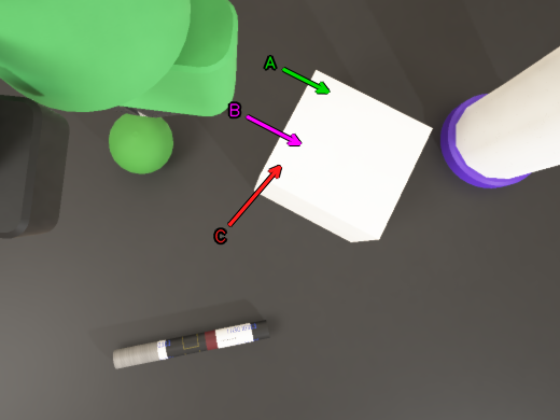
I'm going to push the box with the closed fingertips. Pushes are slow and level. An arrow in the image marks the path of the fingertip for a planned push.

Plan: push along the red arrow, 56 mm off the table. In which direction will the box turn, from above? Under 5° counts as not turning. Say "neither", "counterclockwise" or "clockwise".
clockwise
